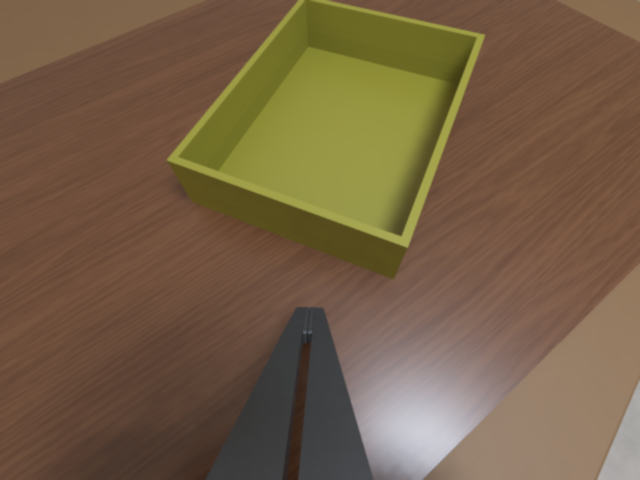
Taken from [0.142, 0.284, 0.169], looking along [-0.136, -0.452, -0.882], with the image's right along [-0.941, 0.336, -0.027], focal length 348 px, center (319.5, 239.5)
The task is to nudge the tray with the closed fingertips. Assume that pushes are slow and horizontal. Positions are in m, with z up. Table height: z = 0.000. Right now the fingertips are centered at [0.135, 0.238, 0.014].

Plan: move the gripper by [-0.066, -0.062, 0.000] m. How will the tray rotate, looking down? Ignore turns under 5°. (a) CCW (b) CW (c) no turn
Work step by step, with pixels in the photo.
The push goes from [310, 311] to [384, 170].
In the photo, it goes mostly up.
The center of mass is at [341, 125].
The push's line passes right of the center of mass.
Pushing up, right of the center of mass, turns it counterclockwise.
Answer: a
